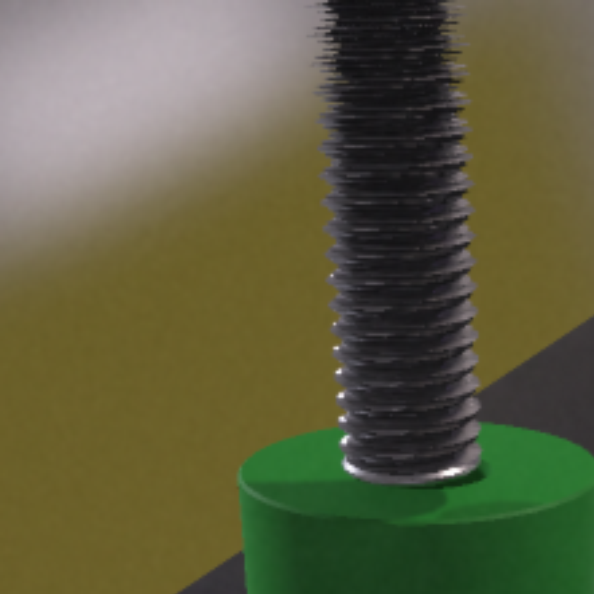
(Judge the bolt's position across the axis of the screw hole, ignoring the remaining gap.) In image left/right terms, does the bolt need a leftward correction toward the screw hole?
No

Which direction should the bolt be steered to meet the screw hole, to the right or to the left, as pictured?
It should be steered to the right.

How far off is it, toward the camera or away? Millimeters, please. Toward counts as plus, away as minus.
+11 mm

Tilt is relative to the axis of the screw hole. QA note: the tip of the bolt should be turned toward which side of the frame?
Left

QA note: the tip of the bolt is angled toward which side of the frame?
Right

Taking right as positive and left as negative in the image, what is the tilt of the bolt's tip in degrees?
1.7°

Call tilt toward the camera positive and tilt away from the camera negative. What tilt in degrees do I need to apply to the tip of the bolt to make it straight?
+1.9°

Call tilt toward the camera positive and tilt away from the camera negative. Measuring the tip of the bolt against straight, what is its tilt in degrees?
-1.9°
